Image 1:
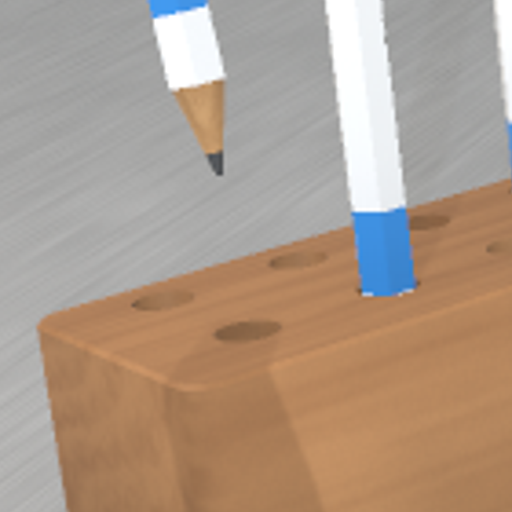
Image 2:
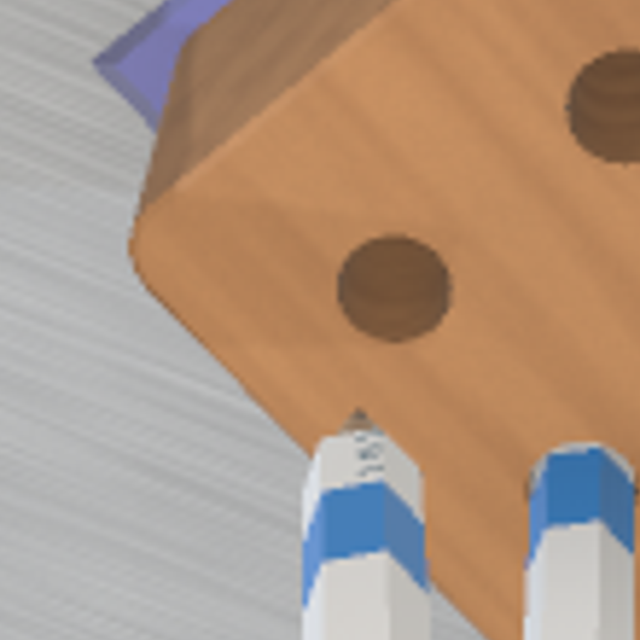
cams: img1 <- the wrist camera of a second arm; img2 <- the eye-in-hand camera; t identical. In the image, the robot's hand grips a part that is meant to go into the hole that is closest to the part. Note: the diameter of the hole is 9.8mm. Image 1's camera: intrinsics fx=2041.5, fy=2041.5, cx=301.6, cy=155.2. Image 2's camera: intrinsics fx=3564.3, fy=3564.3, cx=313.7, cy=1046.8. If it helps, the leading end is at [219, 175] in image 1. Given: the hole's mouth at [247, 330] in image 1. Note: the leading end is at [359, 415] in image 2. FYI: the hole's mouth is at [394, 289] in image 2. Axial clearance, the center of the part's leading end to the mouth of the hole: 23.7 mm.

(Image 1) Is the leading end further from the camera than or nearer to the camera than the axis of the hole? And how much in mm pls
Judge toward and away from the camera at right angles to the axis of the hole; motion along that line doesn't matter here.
nearer, 1.3 mm
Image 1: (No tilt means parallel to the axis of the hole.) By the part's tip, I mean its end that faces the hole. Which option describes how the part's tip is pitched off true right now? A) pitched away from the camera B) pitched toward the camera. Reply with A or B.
B
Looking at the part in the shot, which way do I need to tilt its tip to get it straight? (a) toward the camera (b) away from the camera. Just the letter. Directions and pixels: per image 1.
b
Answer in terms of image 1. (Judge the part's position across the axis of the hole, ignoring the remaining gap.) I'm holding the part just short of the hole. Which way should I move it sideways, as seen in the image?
Right.
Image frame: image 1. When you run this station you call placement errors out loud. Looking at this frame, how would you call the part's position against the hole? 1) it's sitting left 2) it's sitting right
1
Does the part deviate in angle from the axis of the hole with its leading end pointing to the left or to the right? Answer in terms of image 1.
right
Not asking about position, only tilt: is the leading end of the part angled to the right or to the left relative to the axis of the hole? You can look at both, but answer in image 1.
right
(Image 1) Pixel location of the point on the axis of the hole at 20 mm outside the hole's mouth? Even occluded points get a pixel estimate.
[229, 197]
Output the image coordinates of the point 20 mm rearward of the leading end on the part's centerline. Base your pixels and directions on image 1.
[186, 36]
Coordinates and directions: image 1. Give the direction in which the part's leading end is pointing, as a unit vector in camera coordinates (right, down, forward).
[0.22, 0.97, 0.13]
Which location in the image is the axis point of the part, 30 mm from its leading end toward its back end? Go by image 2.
[363, 570]
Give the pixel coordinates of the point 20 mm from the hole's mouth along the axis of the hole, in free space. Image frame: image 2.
[380, 401]
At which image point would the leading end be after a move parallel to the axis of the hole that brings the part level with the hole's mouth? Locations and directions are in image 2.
[376, 282]
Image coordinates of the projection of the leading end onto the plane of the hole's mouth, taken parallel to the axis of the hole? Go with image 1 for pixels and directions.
[242, 334]
